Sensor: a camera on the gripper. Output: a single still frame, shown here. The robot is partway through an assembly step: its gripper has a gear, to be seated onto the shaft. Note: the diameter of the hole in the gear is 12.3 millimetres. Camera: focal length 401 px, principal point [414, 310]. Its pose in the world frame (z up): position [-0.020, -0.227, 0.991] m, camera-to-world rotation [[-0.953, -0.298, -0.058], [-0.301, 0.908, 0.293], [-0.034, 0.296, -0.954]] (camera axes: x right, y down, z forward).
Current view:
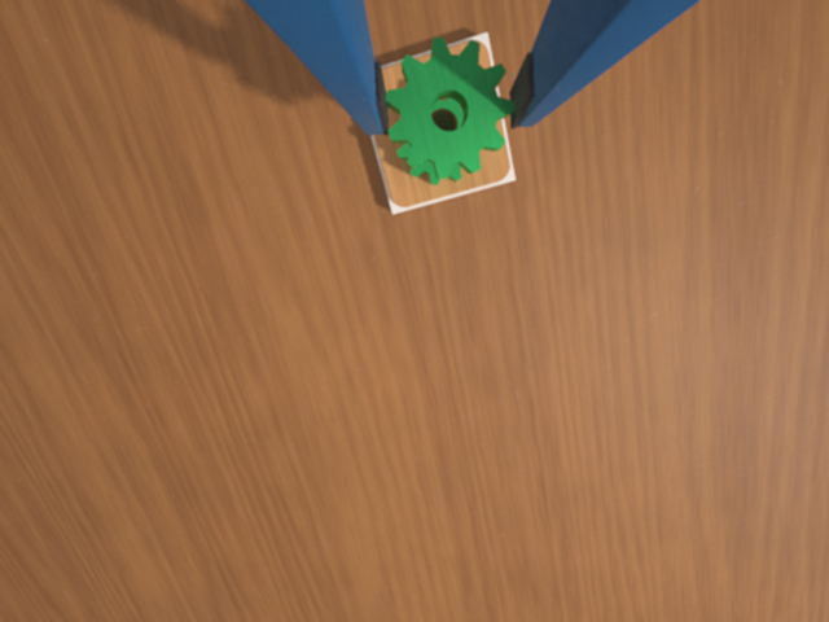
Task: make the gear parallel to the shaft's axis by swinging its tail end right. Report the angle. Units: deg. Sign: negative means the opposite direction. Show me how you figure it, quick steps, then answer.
Lower end at [446, 117]
10 mm back along its center line: [448, 112]
If it were straight, that would be at [447, 112]
The difference has a component of 1.1 px right
At about 3.0 px/mm, that's 1.1 / 3.0 = 0.4 mm
Its tail end leans asin(0.4 / 10) = 2° that way, so its lower end points left
Answer: -2

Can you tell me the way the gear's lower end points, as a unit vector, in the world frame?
[0.04, -0.01, -1.00]

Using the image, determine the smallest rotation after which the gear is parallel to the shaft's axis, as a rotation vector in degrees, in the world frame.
[1, 2, 0]

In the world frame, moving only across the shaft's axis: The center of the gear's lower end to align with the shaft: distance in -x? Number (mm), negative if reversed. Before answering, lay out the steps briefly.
Move right ≈ -1.2 mm, along [-0.95, -0.30, 0.00]
Move down in the image ≈ 2.2 mm, along [-0.30, 0.95, 0.00]
x: -1.2 × -0.95 + 2.2 × -0.3 = 0.5 mm
Answer: -0.5

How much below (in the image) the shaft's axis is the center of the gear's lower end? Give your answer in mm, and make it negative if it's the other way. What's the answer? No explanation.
-2.2

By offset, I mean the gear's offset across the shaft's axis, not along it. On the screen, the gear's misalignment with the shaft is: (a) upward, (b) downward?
(a) upward

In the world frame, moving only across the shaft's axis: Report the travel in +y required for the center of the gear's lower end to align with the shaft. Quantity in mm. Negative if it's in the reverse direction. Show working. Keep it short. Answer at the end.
Move right ≈ -1.2 mm, along [-0.95, -0.30, 0.00]
Move down in the image ≈ 2.2 mm, along [-0.30, 0.95, 0.00]
y: -1.2 × -0.3 + 2.2 × 0.95 = 2.4 mm
Answer: 2.4
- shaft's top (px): [442, 124]
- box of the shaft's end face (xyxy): [431, 111, 454, 137]
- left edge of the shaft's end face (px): [430, 124]
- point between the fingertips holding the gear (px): [448, 114]
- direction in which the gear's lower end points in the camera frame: [0.00, -0.32, 0.95]

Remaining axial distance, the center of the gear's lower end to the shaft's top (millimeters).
Hard to tell from nearly end-on: probably 0 to 11 mm. A side view would help.
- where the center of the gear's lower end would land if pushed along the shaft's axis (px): [446, 118]
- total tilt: 3 degrees
